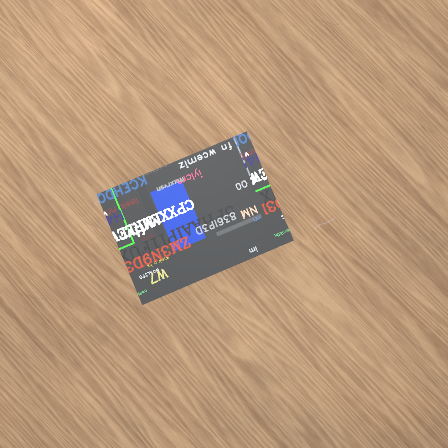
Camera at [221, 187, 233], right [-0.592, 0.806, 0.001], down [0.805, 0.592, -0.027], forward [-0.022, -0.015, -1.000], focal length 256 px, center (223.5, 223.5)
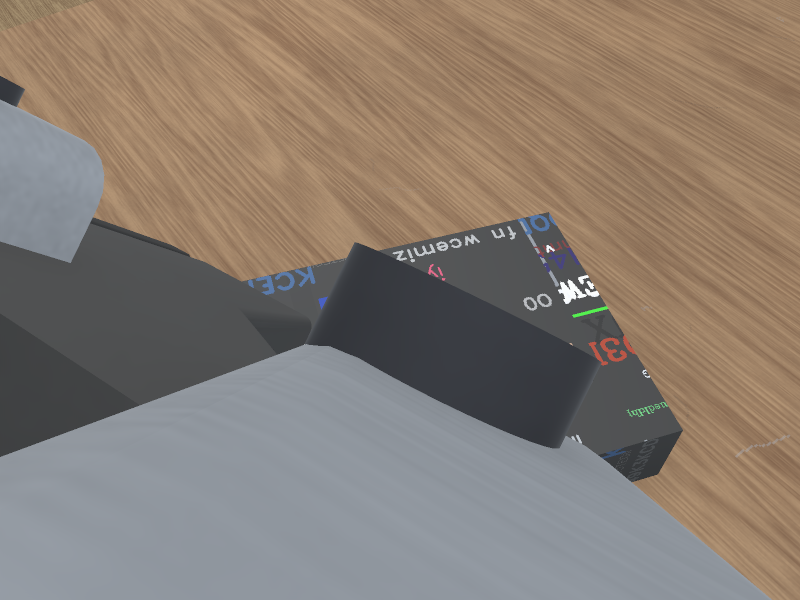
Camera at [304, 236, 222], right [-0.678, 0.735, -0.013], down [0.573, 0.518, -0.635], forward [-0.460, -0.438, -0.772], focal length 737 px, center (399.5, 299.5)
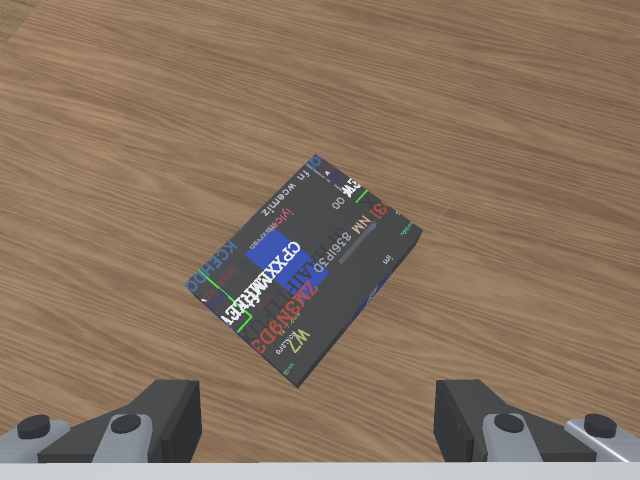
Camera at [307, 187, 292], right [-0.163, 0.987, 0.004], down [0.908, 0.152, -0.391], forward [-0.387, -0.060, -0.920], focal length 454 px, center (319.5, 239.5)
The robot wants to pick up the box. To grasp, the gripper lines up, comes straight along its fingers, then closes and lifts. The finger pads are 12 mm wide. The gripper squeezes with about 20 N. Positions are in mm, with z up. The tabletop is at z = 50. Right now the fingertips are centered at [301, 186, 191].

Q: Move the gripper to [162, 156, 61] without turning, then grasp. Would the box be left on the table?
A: Yes
